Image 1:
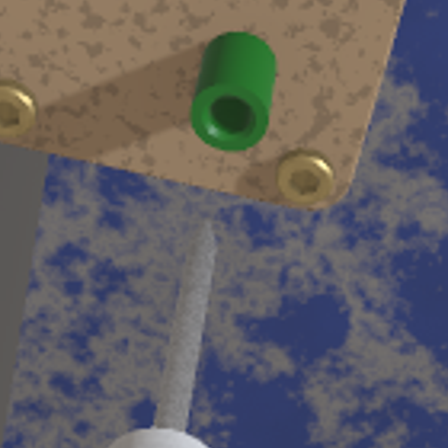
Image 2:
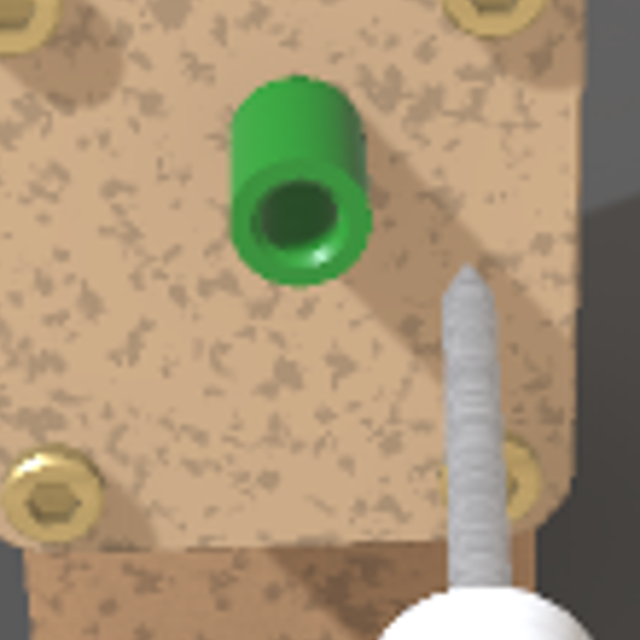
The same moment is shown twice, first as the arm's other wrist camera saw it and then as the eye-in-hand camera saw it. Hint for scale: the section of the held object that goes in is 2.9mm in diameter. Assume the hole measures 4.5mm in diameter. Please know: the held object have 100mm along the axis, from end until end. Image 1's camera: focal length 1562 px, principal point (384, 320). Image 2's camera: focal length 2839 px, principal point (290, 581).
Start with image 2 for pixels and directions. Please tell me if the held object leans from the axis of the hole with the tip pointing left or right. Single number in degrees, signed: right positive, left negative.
3
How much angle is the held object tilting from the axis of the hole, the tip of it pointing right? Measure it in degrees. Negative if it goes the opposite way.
3
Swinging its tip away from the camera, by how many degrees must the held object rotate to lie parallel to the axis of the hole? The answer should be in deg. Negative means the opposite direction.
0
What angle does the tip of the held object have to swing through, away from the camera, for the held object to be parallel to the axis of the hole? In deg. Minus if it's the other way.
0
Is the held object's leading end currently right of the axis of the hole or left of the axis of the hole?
Right
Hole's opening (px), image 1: (229, 118)
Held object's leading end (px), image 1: (206, 221)
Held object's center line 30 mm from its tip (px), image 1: (173, 403)
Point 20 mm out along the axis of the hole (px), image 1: (207, 230)
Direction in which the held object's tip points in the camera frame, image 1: [0.01, -0.59, 0.81]
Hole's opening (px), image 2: (300, 223)
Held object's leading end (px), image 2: (467, 266)
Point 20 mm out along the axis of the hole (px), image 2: (306, 400)
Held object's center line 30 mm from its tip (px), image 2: (479, 565)
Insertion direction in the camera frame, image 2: [-0.01, -0.56, 0.83]
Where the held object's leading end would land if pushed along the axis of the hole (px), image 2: (460, 217)
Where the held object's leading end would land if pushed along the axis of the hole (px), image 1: (213, 189)
